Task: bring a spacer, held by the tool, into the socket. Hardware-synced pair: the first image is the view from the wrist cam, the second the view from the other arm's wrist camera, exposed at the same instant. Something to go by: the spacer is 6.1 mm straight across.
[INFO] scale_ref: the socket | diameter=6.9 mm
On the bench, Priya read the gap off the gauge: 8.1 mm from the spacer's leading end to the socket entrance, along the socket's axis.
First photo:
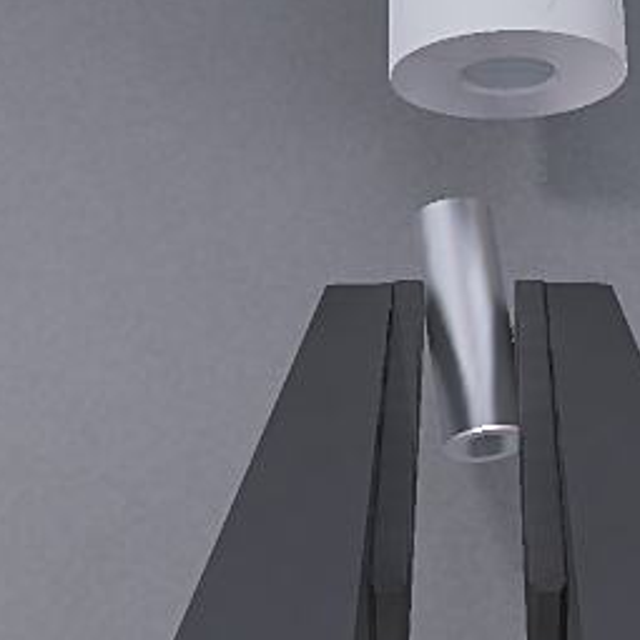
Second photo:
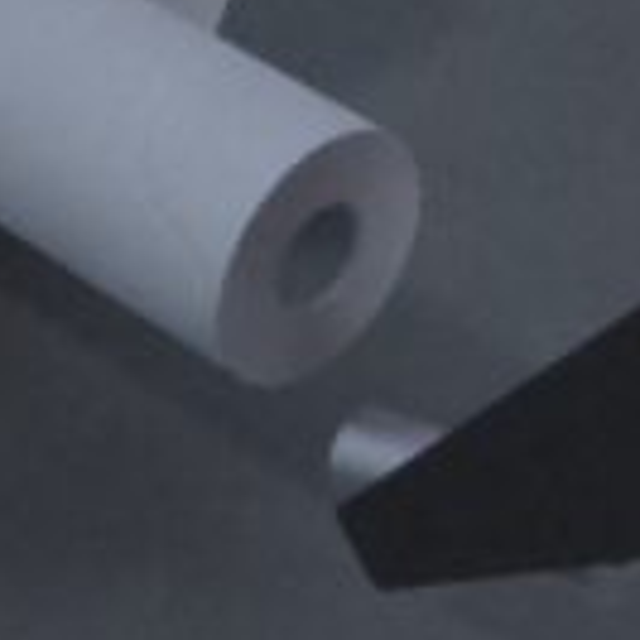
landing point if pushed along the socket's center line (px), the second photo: (263,392)
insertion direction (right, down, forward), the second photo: [-0.60, -0.43, 0.67]
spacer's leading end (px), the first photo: (452,218)
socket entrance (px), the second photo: (320,259)
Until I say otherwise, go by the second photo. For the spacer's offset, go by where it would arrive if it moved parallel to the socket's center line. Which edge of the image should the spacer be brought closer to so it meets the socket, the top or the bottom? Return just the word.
top
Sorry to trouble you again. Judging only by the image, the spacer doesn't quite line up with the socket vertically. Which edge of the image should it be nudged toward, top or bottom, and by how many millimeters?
Top, 9 mm
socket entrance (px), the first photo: (508,76)
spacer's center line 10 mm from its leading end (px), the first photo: (470,339)
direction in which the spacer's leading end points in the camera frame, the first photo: [-0.16, -0.79, 0.59]
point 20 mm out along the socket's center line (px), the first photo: (518,346)
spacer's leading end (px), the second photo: (360,454)
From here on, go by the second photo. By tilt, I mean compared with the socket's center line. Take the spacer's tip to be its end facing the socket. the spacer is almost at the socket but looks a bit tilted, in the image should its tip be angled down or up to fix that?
its tip should be angled up.
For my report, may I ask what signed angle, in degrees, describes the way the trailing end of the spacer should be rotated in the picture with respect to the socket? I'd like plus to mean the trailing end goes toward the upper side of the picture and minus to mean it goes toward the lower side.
-12°
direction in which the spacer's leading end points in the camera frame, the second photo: [-0.66, -0.23, 0.71]
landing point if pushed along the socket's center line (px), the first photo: (449,116)
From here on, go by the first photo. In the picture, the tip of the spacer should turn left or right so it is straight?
right
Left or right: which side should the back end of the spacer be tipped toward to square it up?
Left
